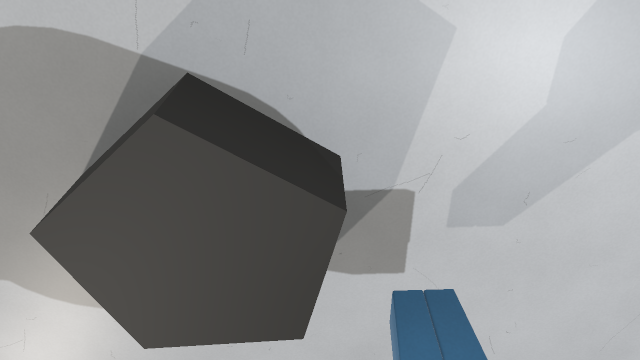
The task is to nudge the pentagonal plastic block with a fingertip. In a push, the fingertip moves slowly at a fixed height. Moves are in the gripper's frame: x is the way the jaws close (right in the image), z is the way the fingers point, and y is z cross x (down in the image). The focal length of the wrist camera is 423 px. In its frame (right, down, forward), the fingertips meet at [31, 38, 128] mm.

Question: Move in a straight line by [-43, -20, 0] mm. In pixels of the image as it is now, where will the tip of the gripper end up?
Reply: [271, 261]

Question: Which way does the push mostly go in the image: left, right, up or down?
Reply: left

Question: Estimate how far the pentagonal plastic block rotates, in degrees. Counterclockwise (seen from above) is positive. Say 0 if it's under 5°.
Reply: 0

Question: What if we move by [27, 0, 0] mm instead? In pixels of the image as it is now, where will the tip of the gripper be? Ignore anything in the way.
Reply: [510, 304]
